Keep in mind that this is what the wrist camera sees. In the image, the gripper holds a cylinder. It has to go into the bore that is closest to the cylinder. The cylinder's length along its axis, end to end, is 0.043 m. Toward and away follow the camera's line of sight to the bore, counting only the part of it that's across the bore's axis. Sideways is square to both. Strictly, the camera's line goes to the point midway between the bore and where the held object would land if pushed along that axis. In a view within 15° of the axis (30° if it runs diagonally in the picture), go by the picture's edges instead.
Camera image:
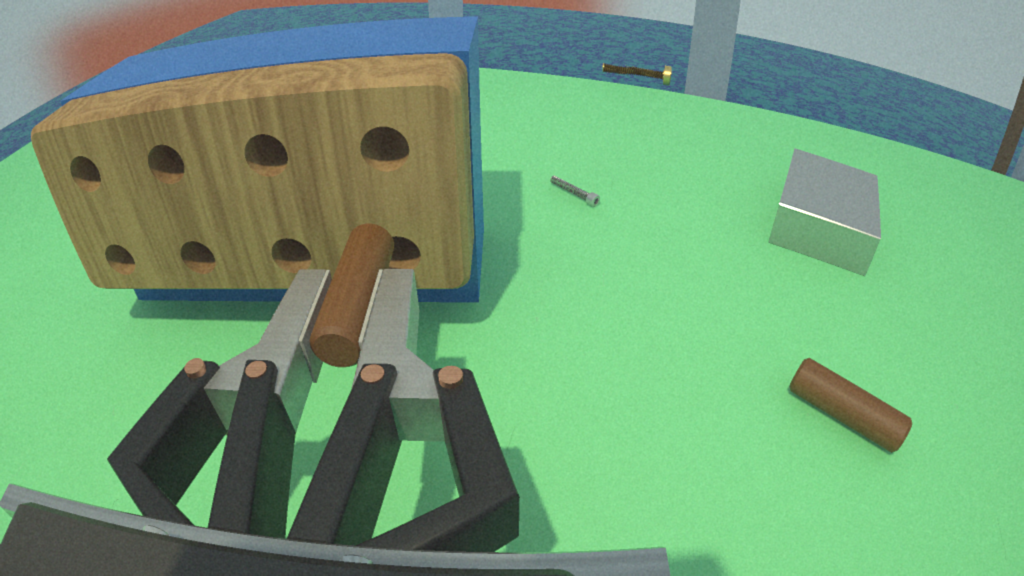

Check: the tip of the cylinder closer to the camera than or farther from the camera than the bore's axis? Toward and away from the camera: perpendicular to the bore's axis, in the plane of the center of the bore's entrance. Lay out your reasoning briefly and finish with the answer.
Tip at (372, 240), bore at (398, 254)
Gap along the axis ≈ 8.1 mm
Pushed straight in, it lands at (377, 224)
Its miss has a component of 22.5 px closer to the camera
Scale that way ≈ 2.75 px/mm
Offset = 22.5 / 2.75 = 8.2 mm
Answer: closer

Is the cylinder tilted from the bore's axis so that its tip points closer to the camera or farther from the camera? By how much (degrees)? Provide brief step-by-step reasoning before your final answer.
If it were straight, the cylinder would be seen about 37° from end-on
It's seen about 36° from end-on
Its back end leans 37 - 36 = 1° closer to the camera, so its tip points farther from the camera
Answer: 1° farther
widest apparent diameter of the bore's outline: 44 px
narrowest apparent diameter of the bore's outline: 35 px
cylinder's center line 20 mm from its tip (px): (357, 285)
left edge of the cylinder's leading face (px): (354, 235)
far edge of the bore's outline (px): (393, 271)
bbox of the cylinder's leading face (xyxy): [354, 225, 390, 255]
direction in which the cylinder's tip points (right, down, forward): [0.00, -0.62, 0.78]
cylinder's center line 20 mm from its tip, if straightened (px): (357, 286)
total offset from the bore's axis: 11.8 mm
